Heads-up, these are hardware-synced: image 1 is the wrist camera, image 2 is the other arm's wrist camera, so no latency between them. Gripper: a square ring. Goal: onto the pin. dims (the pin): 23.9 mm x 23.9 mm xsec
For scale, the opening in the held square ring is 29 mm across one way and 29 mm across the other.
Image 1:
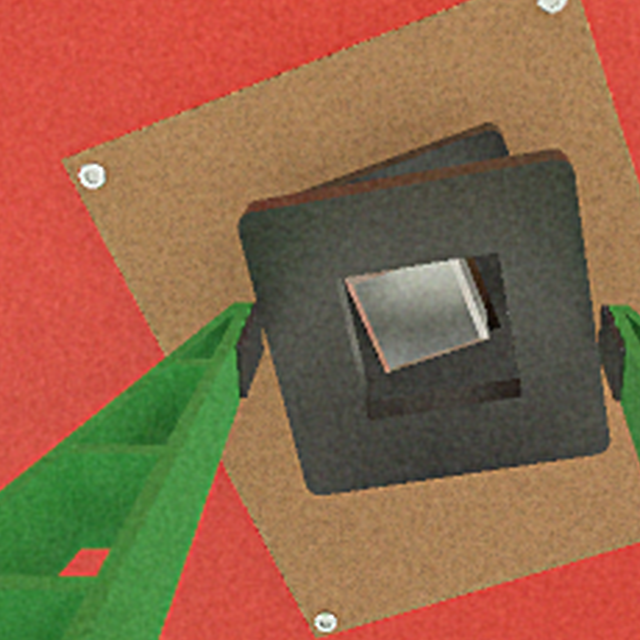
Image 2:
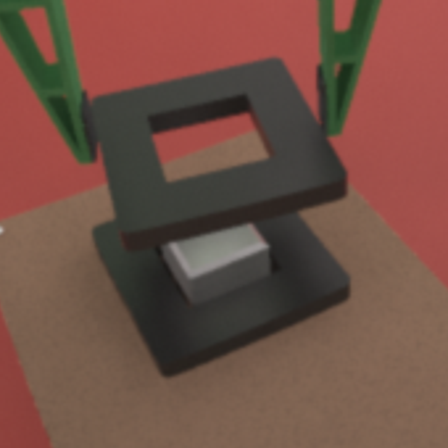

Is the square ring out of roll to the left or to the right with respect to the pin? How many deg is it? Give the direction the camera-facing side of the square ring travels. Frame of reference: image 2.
11 deg left
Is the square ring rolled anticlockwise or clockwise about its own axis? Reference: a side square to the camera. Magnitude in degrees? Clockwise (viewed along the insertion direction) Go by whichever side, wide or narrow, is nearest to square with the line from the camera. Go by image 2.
9 deg anticlockwise
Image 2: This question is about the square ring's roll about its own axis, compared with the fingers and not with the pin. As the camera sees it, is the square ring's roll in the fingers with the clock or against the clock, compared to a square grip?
against the clock
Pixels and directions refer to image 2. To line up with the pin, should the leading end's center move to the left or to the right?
left
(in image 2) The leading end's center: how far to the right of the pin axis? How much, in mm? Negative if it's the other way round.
3
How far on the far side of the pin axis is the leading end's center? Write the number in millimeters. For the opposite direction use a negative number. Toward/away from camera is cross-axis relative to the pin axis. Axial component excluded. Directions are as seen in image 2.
8
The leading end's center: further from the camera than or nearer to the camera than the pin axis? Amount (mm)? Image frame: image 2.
8 mm further
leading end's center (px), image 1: (431, 322)
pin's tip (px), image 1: (417, 311)
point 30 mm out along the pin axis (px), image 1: (414, 380)
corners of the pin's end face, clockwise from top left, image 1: (352, 285), (446, 252), (480, 337), (389, 368)
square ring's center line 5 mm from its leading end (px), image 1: (431, 334)
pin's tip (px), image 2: (210, 232)
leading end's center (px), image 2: (211, 155)
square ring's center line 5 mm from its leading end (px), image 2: (209, 141)
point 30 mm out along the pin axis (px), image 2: (198, 152)
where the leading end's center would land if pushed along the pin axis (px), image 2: (219, 211)
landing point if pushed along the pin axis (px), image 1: (431, 277)
